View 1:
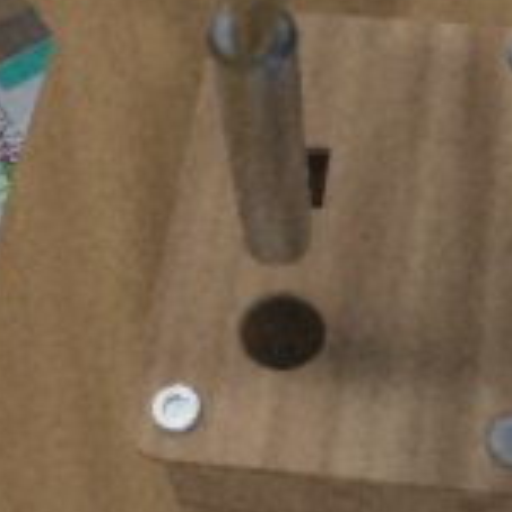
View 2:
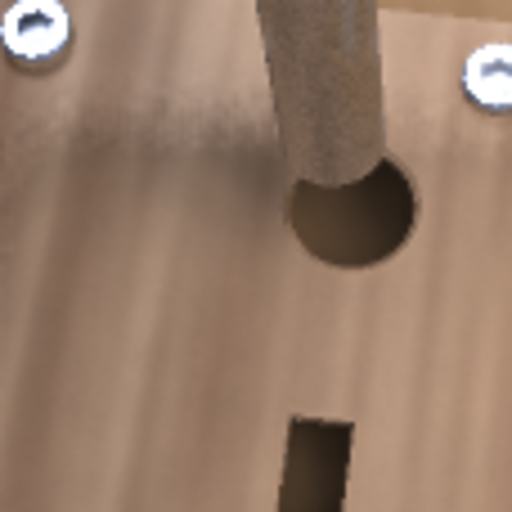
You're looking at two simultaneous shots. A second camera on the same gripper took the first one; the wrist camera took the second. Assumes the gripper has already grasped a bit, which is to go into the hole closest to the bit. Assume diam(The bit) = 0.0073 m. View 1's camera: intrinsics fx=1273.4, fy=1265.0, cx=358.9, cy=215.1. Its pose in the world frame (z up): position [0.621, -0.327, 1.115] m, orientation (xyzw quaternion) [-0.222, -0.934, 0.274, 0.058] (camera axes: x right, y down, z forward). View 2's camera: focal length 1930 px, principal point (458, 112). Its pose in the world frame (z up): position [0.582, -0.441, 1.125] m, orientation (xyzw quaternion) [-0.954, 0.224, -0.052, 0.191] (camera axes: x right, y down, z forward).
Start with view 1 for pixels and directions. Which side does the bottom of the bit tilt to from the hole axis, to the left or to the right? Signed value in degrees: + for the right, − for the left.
0
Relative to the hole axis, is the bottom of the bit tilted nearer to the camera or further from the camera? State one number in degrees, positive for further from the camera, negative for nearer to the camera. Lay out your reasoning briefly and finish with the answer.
Bottom at (278, 239)
30 mm back along its center line: (258, 80)
If it were straight, that would be at (254, 56)
The difference has a component of 23.5 px nearer to the camera
At about 9.16 px/mm, that's 23.5 / 9.16 = 2.6 mm
Its rear end leans asin(2.6 / 30) = 5° that way, so its bottom points further from the camera
Final answer: 5
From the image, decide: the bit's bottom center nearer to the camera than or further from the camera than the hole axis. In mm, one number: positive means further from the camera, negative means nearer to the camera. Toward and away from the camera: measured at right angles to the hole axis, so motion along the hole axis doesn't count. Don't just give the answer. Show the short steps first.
View 1: bottom at (278, 239), hole at (283, 329)
View 2: bottom at (334, 143), hole at (351, 205)
Let g be the gap along the axis, d the offset away from view 1's camera, and s the offset to the right in view 1
s ≈ 0.8 mm
In view 1 it looks 9.5 mm out along the axis: 0.46 g + 0.89 d = 9.5
In view 2 it looks 4.4 mm out along the axis: 0.34 g - 0.94 d - 0.02 s = 4.4
Solving: g = 17.5 mm, d = 1.6 mm
Final answer: 1.6
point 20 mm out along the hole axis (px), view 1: (270, 240)
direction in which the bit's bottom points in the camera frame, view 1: [0.00, 0.46, 0.89]
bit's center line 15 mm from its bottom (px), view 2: (320, 35)
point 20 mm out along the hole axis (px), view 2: (340, 104)
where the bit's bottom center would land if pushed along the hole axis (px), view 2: (344, 226)
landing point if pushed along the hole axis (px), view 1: (288, 316)
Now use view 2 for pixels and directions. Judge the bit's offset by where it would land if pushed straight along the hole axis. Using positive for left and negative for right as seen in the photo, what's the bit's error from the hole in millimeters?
+0.7 mm
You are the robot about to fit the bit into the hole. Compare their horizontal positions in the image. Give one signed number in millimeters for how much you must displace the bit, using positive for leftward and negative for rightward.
-0.7 mm
